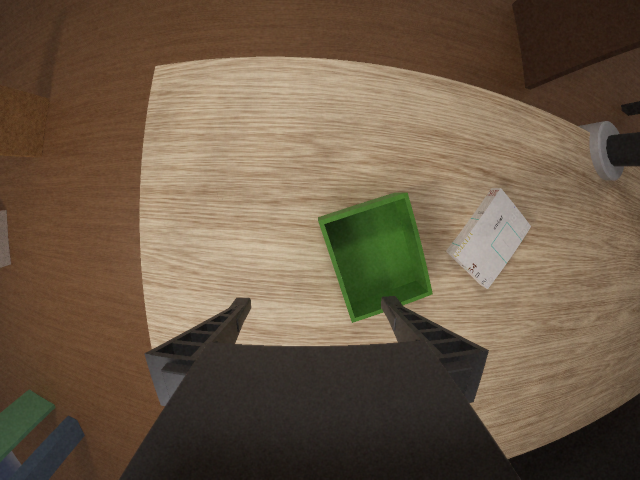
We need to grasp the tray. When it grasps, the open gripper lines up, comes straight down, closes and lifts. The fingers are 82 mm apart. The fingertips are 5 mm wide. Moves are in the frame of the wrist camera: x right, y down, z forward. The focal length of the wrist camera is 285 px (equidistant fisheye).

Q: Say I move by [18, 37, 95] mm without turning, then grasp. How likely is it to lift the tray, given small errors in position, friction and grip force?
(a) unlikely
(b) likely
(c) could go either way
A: a
